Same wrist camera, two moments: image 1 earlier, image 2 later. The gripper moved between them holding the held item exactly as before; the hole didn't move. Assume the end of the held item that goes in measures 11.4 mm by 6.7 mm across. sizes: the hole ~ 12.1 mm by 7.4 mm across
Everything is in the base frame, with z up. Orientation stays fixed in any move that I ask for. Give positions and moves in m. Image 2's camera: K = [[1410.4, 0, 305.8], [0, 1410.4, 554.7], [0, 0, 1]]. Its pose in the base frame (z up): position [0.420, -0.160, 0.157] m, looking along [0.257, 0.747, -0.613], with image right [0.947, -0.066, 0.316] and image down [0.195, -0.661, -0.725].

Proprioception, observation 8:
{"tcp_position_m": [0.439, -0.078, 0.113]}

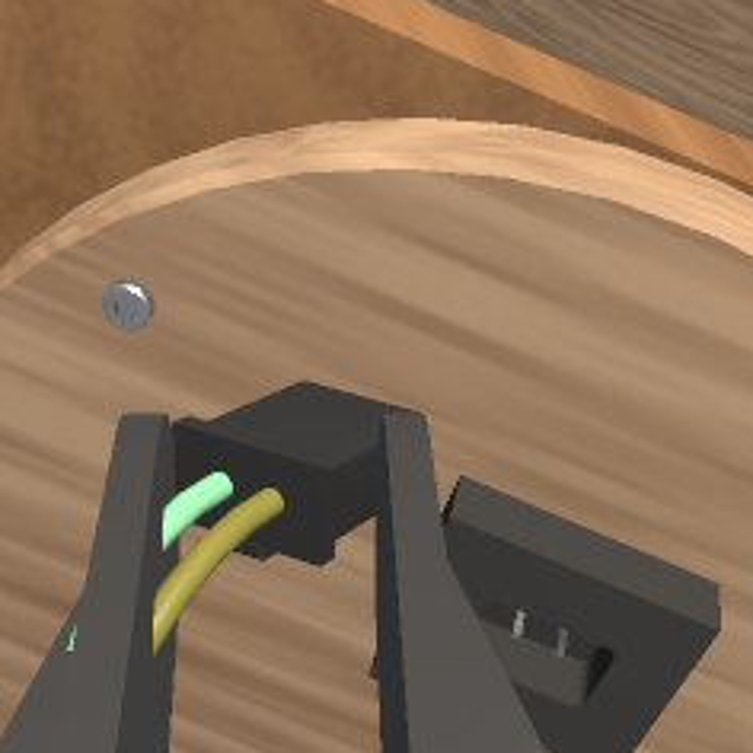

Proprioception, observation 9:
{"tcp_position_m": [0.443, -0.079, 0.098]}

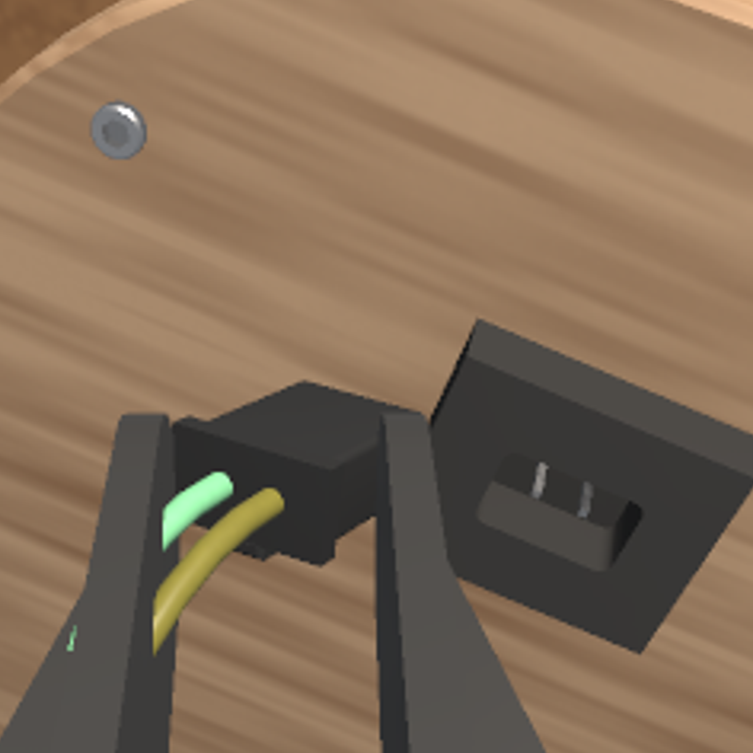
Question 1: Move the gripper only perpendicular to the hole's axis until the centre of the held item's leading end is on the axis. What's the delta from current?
[0.017, -0.005, -0.001]
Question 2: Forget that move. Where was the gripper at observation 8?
[0.439, -0.078, 0.113]
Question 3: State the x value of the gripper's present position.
0.443
